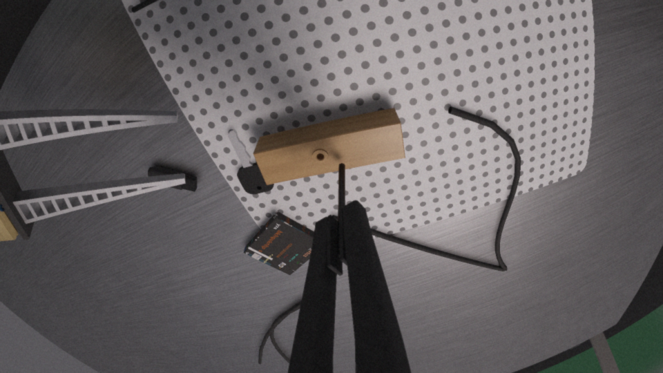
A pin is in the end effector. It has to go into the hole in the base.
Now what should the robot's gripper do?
Swing the pin's tail end 5.5 degrees nearer to the camera, pivoting on its leading end. Shift the pin 13.9 mm to the left and 3.6 mm nearer to the camera. Then guide it straight in.
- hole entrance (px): (320, 157)
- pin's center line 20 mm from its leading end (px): (341, 186)
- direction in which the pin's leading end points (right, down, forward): [0.02, -0.67, 0.74]
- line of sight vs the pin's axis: 38.8 degrees
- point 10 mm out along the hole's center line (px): (319, 165)
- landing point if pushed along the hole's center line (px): (341, 162)
